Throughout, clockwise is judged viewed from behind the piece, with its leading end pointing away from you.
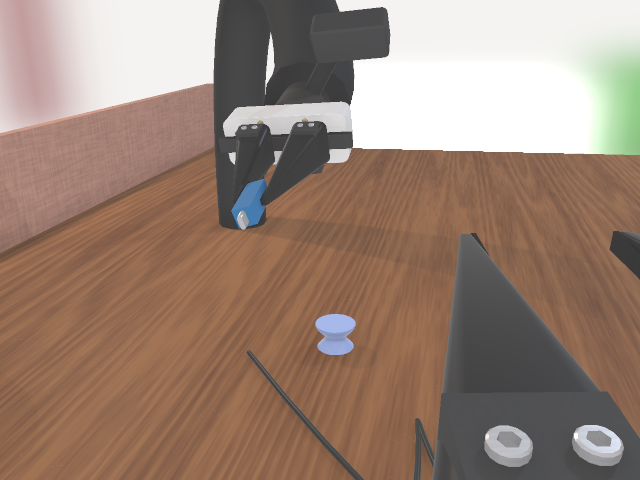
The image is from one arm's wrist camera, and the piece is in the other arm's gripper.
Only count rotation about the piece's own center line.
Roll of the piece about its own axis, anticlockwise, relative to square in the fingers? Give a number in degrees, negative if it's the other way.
-13

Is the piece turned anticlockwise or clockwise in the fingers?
clockwise
